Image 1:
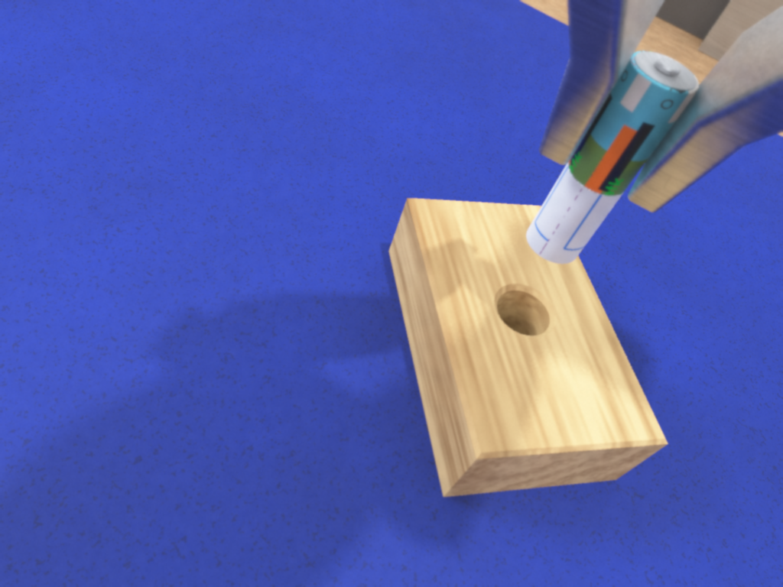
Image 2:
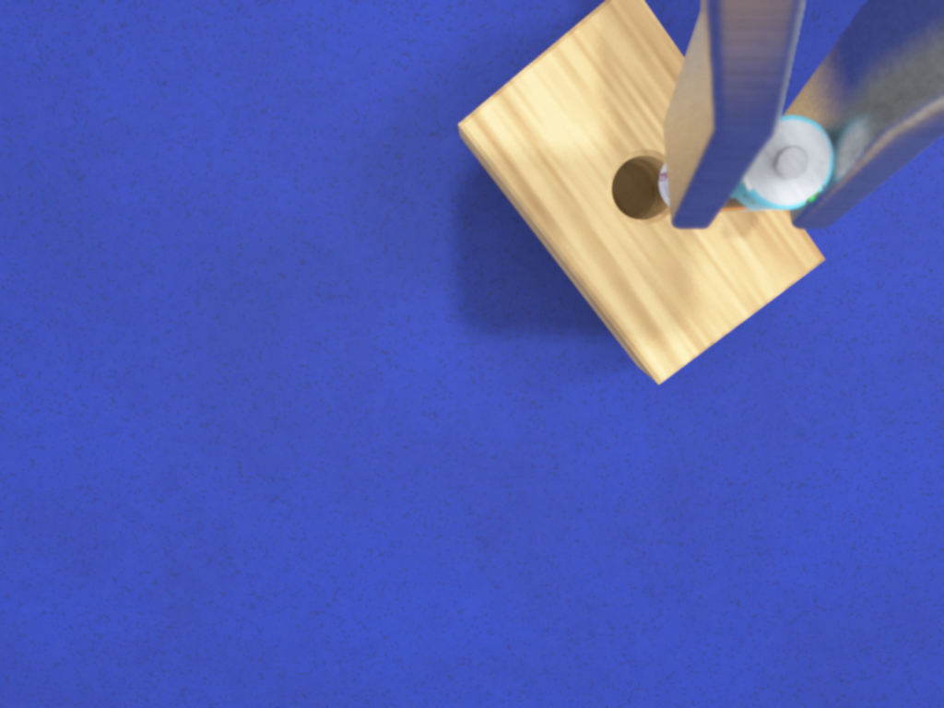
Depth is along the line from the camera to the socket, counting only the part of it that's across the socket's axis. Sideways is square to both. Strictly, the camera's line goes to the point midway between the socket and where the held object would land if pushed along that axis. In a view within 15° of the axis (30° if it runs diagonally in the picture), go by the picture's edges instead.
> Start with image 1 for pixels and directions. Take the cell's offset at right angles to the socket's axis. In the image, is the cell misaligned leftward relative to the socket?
Yes
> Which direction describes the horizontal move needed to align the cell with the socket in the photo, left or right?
Right
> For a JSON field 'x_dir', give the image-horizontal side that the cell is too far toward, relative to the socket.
left
